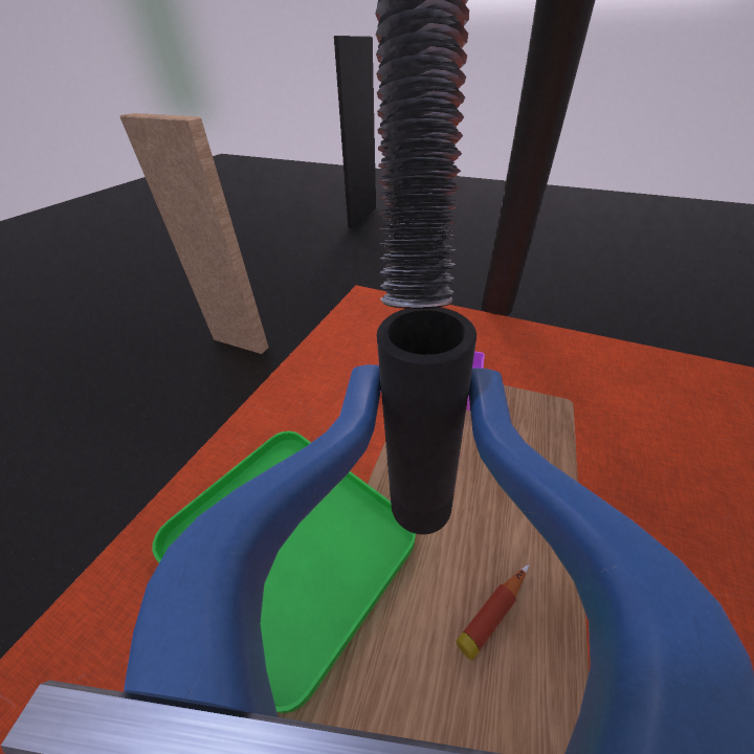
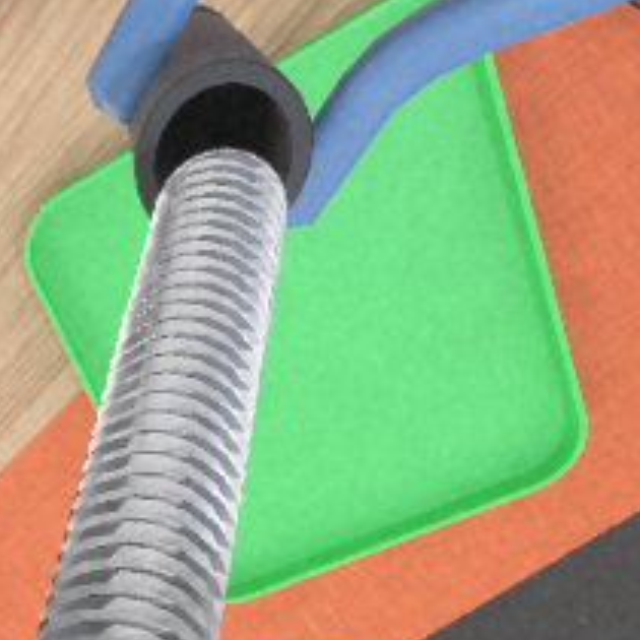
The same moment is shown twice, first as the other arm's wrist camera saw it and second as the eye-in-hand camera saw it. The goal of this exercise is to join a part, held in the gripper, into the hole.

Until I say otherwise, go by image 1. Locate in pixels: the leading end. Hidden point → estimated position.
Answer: (416, 302)
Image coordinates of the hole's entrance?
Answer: (425, 330)
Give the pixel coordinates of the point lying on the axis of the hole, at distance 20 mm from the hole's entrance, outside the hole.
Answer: (428, 239)
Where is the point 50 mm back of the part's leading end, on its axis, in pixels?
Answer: (422, 3)
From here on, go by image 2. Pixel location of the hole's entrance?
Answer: (222, 160)
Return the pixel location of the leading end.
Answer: (221, 208)
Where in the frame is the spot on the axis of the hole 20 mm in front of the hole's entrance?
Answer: (240, 197)
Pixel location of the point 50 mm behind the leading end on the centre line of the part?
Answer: (159, 492)
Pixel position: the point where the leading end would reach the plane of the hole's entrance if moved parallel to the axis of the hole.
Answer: (218, 199)
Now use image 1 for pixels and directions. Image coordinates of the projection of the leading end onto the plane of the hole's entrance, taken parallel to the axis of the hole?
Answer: (416, 320)
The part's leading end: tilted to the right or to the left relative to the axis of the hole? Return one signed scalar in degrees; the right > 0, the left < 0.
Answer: 0
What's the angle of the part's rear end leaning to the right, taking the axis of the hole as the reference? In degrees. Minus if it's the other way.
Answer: 0
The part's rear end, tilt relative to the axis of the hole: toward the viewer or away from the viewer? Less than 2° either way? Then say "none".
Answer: away
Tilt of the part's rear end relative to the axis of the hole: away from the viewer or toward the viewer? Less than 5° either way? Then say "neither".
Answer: away
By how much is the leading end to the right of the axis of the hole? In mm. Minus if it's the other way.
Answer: -2.1
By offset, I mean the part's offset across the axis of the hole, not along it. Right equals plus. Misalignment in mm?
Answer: -2.1 mm
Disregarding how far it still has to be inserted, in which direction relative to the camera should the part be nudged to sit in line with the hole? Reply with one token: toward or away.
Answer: toward
